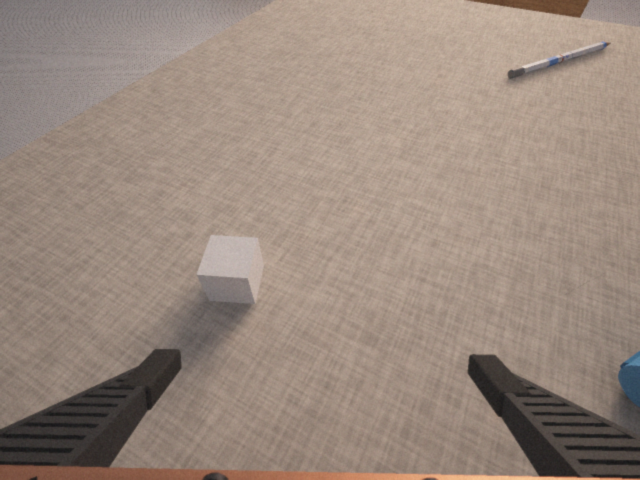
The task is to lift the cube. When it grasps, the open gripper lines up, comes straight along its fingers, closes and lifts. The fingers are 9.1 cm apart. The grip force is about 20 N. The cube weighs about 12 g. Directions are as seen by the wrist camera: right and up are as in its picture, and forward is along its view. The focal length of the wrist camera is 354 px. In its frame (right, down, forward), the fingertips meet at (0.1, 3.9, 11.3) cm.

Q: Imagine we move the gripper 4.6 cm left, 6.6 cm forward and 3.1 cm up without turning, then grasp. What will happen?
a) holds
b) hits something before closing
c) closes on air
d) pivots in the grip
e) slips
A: a

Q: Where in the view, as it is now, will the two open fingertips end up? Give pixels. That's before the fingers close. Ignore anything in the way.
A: (141, 254) and (321, 256)
